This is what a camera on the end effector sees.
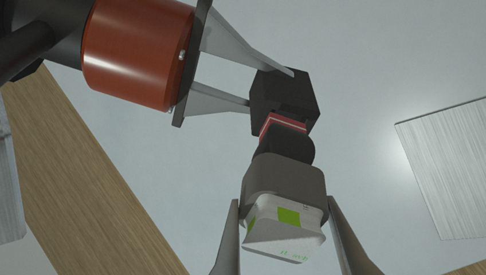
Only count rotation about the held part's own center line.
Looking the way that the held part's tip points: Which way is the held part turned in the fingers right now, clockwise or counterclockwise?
clockwise
